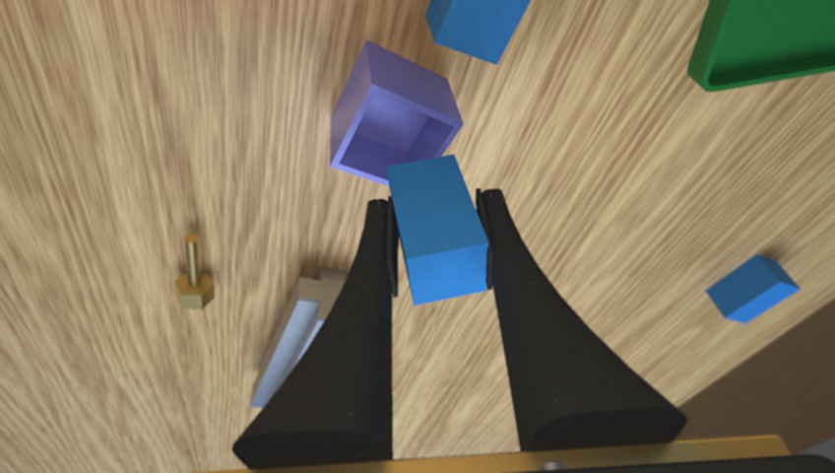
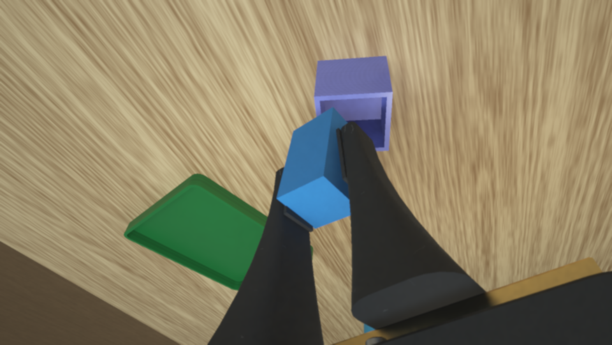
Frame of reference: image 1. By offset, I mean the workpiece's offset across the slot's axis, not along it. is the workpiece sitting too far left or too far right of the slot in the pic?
too far right
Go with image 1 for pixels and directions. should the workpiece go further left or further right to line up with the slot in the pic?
further left
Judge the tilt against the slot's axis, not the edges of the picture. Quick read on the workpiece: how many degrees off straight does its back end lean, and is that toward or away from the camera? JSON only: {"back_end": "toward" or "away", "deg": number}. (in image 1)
{"back_end": "away", "deg": 2}
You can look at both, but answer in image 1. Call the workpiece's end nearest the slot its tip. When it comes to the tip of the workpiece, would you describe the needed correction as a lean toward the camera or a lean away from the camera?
Away
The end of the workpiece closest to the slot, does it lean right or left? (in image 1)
It leans left.
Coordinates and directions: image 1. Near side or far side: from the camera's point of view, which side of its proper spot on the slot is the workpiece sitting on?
Far side
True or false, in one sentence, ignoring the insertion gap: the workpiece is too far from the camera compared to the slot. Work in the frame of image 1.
True, it is too far from the camera.
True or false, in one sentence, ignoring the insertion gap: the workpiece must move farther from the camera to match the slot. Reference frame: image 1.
False, it must not move farther from the camera.
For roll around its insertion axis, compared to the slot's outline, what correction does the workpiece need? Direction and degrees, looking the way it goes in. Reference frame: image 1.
Clockwise 34°
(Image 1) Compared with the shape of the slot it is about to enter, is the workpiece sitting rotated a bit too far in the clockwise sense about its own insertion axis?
No
